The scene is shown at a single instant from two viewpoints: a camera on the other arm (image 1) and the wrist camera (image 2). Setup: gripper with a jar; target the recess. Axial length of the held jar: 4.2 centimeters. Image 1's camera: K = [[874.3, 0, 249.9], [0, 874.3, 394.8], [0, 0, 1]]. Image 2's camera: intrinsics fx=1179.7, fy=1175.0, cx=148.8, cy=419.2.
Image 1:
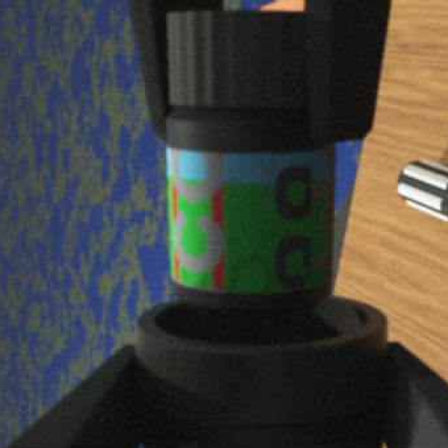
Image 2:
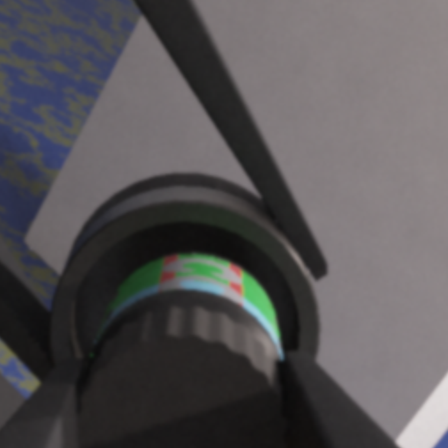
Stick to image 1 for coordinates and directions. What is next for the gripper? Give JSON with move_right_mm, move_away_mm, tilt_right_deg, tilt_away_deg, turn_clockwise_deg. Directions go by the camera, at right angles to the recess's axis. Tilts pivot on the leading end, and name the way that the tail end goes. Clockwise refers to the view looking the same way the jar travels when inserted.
{"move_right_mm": 1.4, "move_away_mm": 0.6, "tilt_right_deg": -1, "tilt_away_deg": 2, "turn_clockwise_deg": 0}
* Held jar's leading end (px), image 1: (251, 301)
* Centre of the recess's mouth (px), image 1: (261, 316)
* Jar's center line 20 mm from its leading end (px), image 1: (252, 172)
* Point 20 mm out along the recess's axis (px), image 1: (259, 189)
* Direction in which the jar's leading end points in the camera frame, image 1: [0.00, 0.93, 0.36]
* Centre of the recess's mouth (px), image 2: (184, 335)
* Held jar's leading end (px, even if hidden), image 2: (190, 332)
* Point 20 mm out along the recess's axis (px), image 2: (184, 380)
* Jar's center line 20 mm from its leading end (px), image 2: (186, 375)
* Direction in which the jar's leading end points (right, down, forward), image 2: [0.06, -0.35, 0.94]
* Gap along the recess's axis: 2.6 mm
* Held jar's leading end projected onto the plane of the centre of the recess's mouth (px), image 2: (190, 327)
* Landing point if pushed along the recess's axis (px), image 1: (252, 317)

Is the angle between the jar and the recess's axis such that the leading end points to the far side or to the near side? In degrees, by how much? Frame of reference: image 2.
Far side, 1.2°
